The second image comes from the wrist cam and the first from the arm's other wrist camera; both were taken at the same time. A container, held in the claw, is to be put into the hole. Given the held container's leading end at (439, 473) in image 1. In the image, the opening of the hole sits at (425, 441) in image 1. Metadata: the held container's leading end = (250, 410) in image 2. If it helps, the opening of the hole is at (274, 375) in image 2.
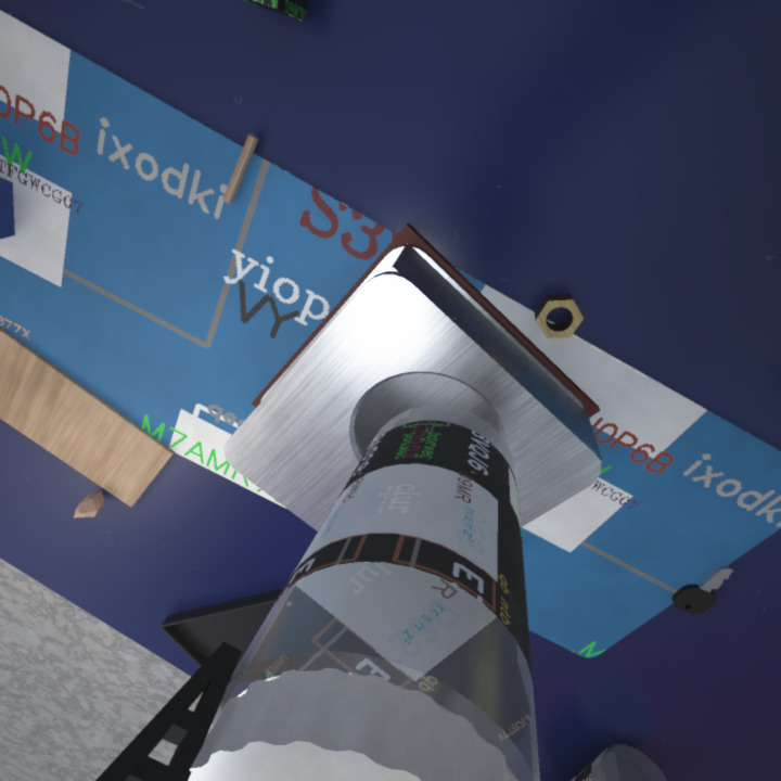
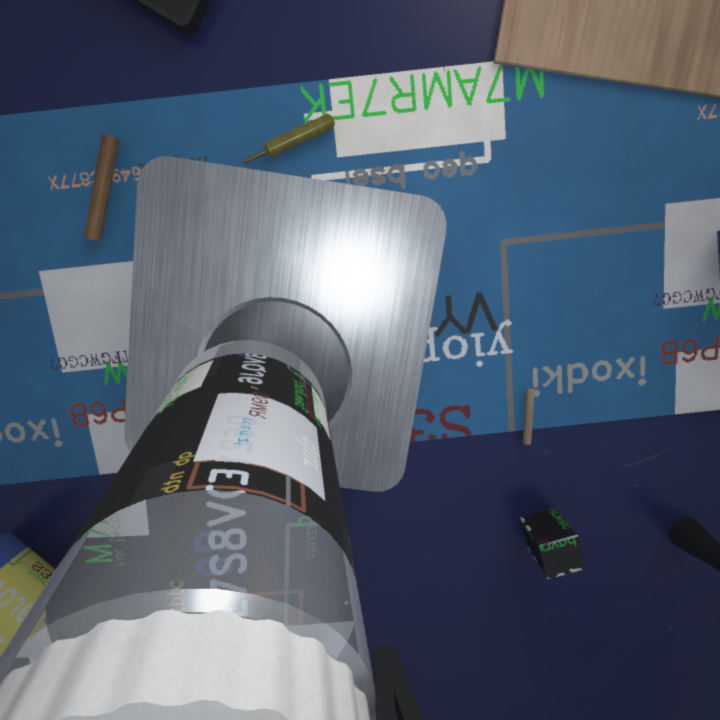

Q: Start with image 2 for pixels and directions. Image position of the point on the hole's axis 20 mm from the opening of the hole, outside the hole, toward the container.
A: (266, 386)
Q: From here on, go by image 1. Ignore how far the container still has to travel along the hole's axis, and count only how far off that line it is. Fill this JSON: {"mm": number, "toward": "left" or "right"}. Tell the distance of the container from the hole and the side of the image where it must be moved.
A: {"mm": 9, "toward": "left"}
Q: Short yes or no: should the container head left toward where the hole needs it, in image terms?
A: Yes
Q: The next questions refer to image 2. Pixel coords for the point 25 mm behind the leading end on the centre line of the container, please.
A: (244, 440)
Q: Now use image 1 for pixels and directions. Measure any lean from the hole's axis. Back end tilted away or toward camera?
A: toward
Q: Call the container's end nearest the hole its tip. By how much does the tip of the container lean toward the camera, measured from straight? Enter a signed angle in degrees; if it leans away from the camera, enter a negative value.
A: -11°
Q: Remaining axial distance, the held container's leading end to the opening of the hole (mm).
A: 27 mm
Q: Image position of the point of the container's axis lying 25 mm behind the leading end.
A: (432, 505)
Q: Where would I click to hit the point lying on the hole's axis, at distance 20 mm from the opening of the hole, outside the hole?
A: (419, 467)
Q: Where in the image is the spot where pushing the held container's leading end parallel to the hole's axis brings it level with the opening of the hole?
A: (445, 436)
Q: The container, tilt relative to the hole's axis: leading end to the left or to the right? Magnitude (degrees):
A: 3° right
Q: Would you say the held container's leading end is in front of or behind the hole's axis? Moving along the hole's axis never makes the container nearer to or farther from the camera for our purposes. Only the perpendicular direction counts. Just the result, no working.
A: In front
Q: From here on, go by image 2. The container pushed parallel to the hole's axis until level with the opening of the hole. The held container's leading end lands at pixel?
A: (263, 393)
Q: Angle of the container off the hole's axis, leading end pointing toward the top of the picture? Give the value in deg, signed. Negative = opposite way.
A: 9
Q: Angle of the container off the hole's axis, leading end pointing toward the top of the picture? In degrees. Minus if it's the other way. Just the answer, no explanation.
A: 9
